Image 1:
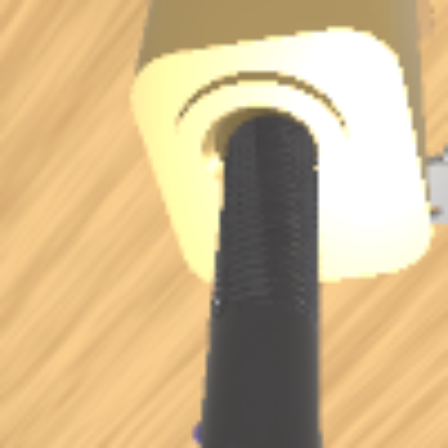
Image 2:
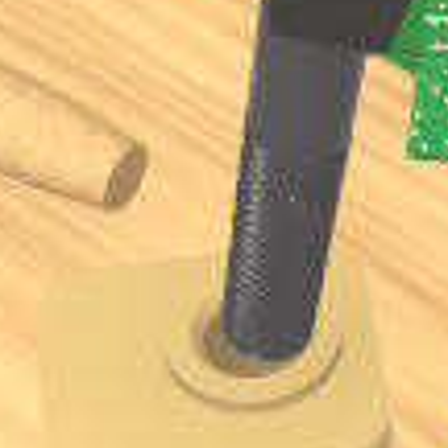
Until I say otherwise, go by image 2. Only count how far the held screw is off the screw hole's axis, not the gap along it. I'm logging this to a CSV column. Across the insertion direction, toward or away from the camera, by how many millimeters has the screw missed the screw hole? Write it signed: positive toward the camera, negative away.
2.6
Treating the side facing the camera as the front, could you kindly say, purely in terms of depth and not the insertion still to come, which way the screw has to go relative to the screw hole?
Toward the back
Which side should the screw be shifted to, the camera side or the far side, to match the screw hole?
The far side, 2.6 mm.
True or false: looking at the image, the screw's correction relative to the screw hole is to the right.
False
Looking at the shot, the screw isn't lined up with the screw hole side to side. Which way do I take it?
Left
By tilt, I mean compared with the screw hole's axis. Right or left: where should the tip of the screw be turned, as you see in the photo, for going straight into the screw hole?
right
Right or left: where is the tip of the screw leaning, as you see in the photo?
left
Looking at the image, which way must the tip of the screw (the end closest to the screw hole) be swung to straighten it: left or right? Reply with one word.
right
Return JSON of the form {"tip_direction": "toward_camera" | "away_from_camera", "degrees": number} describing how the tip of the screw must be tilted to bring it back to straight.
{"tip_direction": "toward_camera", "degrees": 3}
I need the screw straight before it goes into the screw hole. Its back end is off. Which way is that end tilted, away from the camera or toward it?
Toward the camera.
